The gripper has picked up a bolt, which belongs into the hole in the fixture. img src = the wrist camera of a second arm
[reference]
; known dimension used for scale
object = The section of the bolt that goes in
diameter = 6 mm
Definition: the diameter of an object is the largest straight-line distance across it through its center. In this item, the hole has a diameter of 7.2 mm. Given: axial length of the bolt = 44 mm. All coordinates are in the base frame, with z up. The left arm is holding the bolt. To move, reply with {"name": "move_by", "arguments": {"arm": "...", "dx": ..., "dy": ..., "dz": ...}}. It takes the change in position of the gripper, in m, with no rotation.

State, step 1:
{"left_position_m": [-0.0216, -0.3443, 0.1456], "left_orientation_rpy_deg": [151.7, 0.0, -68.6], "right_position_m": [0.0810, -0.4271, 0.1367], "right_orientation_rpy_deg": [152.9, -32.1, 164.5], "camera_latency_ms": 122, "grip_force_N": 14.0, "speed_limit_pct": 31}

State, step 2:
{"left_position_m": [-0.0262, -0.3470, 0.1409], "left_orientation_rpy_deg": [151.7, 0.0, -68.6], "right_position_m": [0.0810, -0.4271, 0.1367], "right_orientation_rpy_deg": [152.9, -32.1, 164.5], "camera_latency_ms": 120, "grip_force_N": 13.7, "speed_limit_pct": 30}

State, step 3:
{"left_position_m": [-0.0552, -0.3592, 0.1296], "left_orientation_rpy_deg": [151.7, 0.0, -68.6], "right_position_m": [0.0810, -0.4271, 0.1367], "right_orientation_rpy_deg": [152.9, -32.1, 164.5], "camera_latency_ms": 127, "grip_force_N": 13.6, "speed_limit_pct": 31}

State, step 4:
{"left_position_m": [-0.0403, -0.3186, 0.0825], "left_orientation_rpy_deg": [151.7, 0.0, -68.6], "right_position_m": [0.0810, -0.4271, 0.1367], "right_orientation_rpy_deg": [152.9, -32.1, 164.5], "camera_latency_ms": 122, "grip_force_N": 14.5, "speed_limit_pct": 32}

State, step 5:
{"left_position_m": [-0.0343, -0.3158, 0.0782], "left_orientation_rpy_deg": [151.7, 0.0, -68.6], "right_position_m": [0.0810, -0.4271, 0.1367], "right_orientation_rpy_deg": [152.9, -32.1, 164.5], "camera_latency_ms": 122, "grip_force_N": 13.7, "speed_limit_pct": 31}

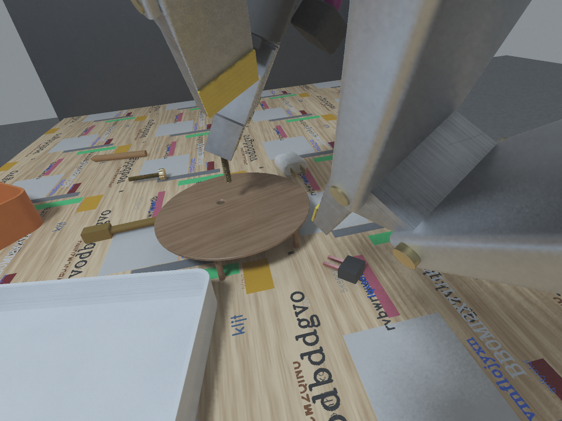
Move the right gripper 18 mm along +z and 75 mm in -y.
{"name": "move_by", "arguments": {"arm": "right", "dx": 0.0000, "dy": -0.0750, "dz": 0.0180}}

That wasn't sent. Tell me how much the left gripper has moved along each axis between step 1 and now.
[-0.0127, 0.0285, -0.0674]
